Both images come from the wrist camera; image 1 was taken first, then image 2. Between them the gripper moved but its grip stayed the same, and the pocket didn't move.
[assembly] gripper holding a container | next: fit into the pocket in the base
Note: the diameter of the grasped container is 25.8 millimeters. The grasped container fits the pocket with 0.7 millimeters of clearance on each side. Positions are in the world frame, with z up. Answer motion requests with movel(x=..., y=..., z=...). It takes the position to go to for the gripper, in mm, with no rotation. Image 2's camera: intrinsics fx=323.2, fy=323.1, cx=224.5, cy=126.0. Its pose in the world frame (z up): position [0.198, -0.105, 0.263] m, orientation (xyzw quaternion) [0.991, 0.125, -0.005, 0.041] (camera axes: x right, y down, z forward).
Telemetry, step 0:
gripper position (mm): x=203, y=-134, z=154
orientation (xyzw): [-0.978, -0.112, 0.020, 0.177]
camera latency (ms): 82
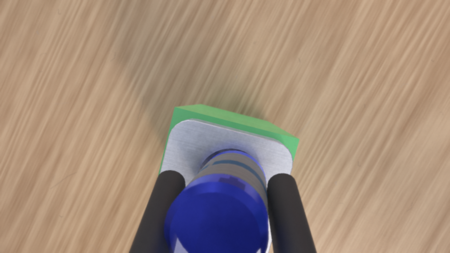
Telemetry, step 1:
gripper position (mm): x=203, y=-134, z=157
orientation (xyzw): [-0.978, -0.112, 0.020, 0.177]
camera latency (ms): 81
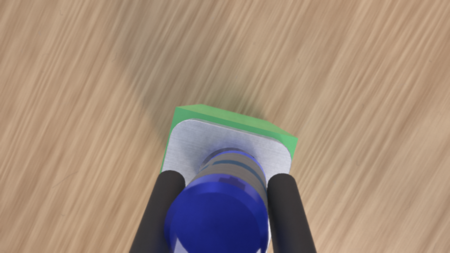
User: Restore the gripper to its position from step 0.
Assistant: movel(x=203, y=-134, z=154)
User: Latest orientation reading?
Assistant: [-0.978, -0.112, 0.020, 0.177]
